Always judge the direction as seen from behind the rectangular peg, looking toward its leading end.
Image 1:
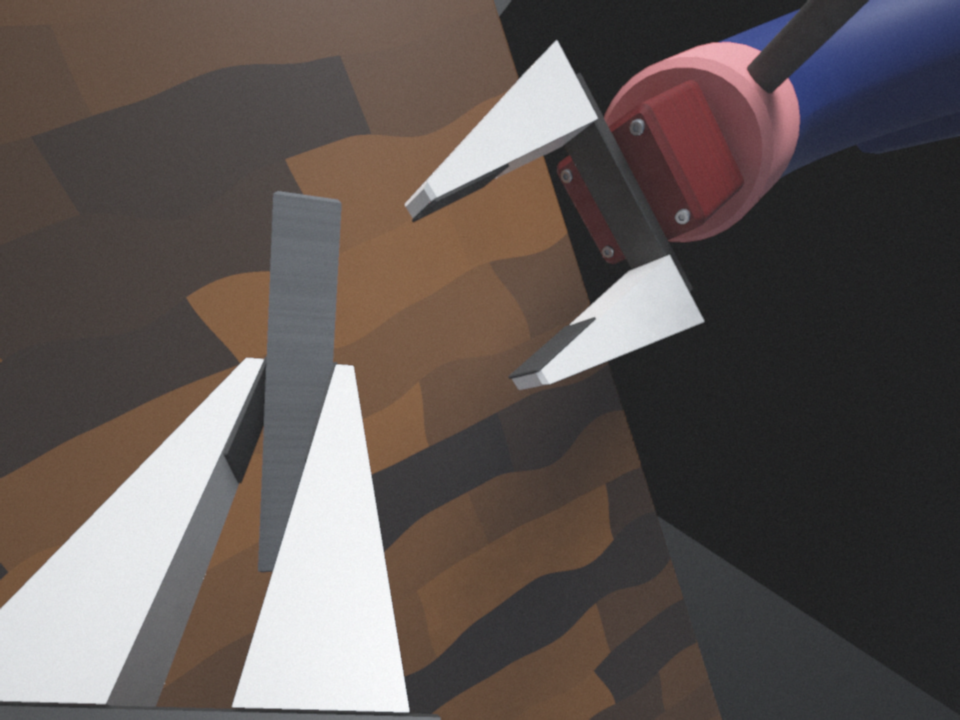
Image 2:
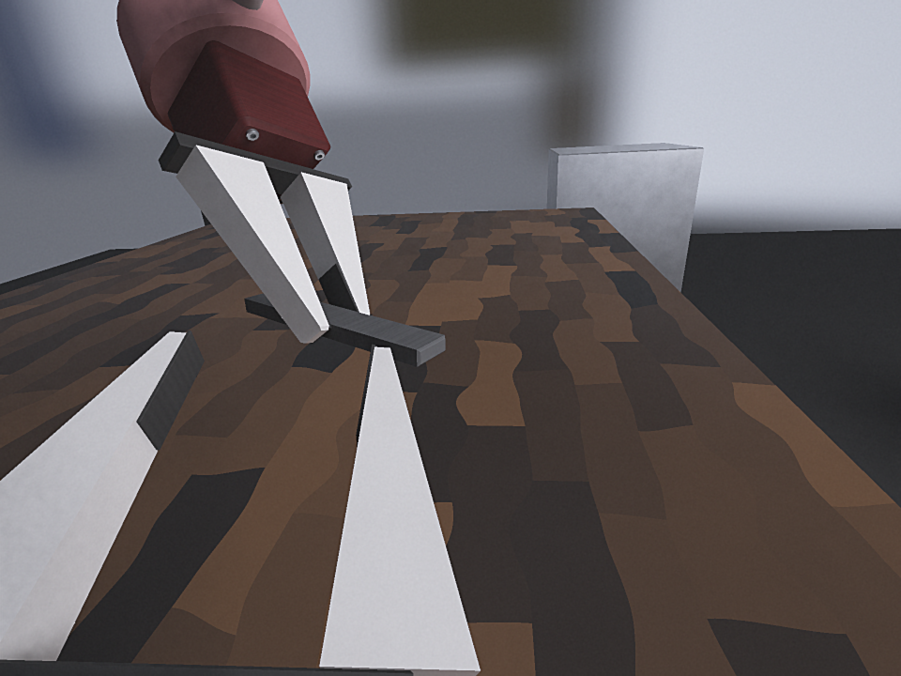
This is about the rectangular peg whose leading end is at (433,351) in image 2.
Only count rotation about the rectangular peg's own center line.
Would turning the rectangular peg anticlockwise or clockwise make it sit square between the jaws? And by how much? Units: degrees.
13° anticlockwise

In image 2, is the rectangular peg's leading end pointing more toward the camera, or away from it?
toward
